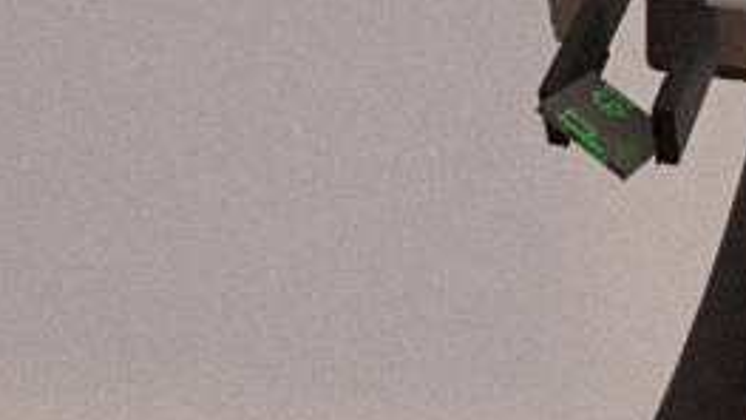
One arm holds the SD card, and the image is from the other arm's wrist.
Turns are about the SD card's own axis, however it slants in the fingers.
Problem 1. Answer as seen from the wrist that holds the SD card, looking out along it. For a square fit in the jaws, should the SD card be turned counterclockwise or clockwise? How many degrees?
29.9° clockwise
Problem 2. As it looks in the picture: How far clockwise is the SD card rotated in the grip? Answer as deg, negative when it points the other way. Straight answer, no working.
+29.9
